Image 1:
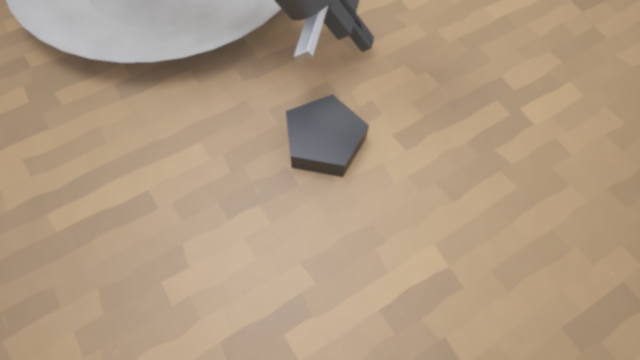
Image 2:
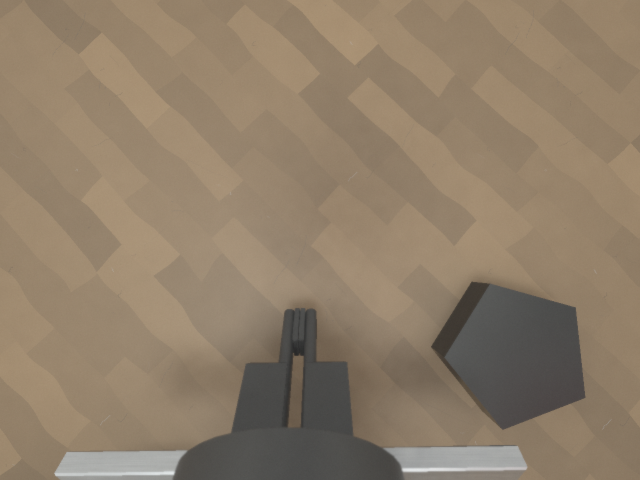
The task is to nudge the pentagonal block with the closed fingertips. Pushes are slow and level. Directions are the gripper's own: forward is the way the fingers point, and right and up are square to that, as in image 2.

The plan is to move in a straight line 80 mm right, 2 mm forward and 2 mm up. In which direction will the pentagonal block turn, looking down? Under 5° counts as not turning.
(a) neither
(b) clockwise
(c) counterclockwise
b

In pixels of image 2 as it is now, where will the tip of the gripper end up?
(486, 306)

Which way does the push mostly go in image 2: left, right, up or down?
right

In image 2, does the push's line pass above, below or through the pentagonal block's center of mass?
Above it
